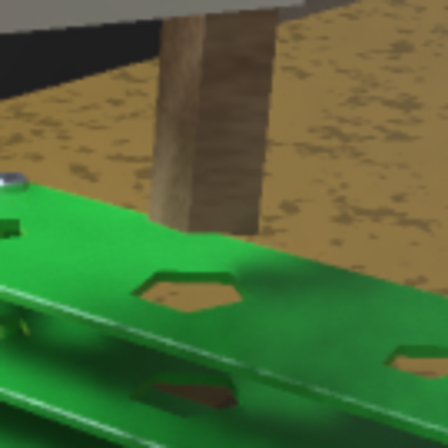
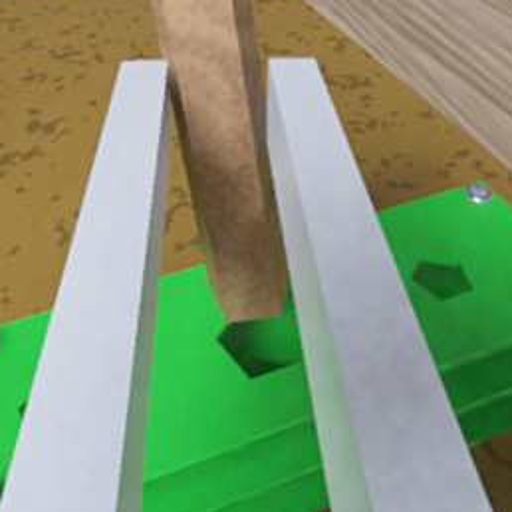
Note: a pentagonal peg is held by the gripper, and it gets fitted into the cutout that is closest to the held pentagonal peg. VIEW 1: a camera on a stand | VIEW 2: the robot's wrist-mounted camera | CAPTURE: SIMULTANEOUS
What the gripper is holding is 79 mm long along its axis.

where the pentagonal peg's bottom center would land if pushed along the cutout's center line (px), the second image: [253, 321]
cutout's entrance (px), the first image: [191, 289]
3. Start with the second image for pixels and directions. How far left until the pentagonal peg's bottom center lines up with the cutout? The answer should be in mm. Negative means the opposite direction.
-2
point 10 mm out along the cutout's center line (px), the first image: [193, 224]
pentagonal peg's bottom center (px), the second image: [251, 291]
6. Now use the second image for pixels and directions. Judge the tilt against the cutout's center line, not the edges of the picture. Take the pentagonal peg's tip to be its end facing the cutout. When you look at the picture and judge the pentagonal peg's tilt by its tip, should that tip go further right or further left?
The tip should go further left.
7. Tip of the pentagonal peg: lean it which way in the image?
Left
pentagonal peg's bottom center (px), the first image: [208, 225]
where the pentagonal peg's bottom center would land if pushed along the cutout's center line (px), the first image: [206, 281]
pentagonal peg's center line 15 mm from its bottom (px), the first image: [217, 122]
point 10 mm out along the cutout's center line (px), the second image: [260, 303]
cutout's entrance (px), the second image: [262, 336]
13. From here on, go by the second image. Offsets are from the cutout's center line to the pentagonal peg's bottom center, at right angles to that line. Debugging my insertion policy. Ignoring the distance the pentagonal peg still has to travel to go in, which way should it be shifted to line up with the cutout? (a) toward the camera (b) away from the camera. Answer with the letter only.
a
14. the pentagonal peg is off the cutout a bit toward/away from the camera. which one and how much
away, 4 mm
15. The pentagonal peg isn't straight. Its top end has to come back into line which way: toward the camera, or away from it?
toward
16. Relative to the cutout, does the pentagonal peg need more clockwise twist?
No.
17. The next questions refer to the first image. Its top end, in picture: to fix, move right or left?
left
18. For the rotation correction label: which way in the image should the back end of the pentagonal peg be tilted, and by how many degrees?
Left, 3°
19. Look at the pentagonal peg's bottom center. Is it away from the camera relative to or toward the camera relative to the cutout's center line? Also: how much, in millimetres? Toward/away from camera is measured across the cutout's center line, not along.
4 mm away
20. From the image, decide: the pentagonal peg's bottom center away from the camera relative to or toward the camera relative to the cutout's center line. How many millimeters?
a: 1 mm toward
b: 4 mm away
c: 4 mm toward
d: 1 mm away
b
